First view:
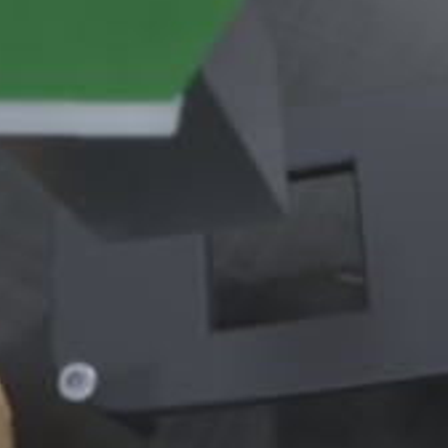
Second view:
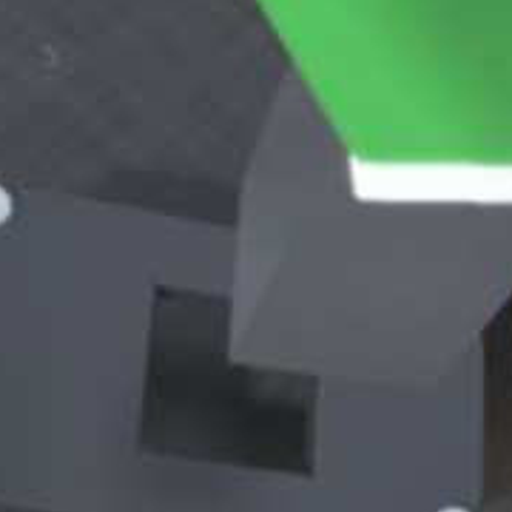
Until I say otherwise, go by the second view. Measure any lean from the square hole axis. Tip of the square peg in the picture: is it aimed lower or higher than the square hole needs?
lower
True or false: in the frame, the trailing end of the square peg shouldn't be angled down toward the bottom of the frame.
False
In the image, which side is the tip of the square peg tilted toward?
Right
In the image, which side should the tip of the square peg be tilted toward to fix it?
Left
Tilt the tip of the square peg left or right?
Left
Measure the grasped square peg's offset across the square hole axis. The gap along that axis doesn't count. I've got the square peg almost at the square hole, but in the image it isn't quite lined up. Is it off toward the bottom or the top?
bottom
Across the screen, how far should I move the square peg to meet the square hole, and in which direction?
2.0 mm to the left
